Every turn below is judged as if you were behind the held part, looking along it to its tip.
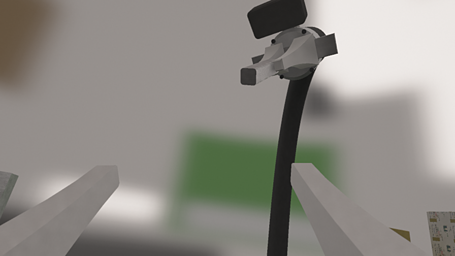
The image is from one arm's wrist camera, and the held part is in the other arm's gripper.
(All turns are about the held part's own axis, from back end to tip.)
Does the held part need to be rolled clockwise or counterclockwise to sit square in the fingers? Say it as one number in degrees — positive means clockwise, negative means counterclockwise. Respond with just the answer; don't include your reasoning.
16
